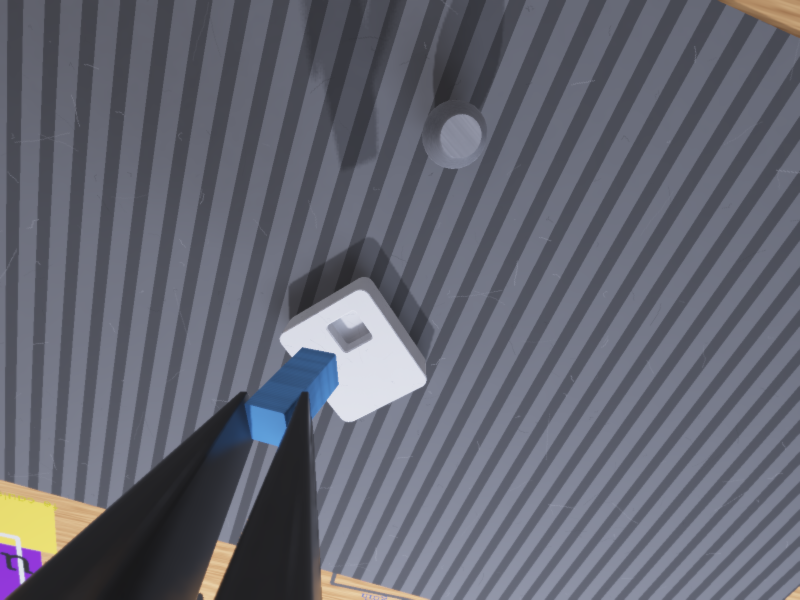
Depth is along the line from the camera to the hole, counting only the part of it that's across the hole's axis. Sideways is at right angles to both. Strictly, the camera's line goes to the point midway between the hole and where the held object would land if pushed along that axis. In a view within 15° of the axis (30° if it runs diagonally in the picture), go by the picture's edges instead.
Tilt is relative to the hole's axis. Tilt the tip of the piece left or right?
Left

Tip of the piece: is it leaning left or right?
Right.

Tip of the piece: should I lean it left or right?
Left.

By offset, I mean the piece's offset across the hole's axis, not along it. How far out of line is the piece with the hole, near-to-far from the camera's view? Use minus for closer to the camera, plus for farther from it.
-4.9 mm

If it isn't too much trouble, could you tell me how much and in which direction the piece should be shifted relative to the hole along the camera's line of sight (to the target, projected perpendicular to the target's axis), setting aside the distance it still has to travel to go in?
4.9 mm away from the camera

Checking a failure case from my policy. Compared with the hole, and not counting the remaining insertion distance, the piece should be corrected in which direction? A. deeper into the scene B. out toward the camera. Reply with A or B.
A

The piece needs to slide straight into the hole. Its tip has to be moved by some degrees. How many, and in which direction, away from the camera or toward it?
10 degrees, away from the camera.

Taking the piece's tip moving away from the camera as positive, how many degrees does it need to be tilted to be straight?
10°

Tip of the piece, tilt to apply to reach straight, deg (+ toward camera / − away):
-10°

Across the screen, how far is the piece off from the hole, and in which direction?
6.1 mm to the left

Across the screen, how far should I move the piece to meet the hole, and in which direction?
6.1 mm to the right

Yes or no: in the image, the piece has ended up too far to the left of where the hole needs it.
Yes

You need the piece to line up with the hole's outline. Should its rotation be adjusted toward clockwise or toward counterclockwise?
It should be adjusted toward counterclockwise.

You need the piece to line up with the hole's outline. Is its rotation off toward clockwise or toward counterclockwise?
It's off toward clockwise.
